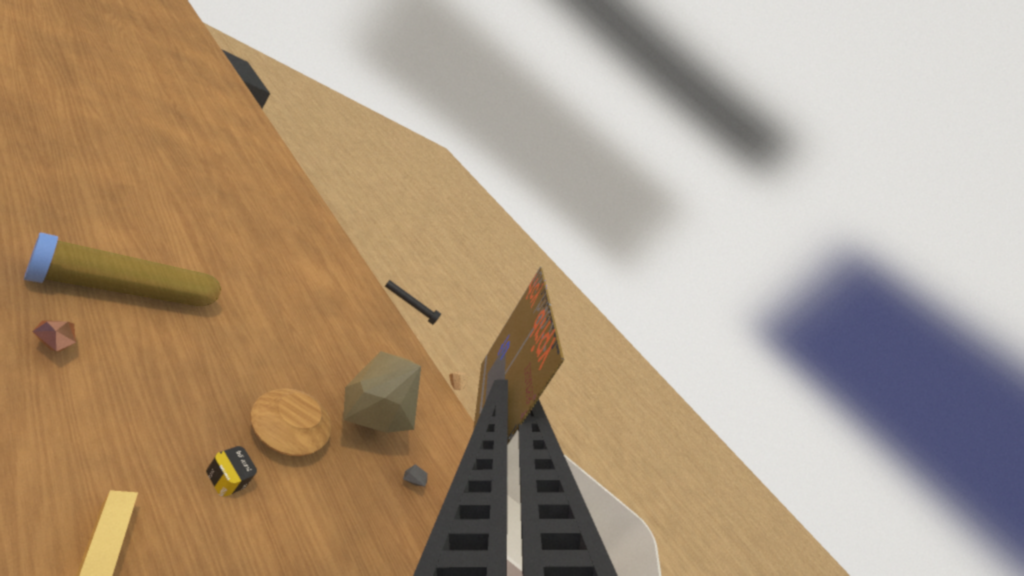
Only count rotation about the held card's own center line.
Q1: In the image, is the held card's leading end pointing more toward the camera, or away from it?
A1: Away
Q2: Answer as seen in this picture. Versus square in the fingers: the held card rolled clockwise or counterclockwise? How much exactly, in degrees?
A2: Clockwise, 29°
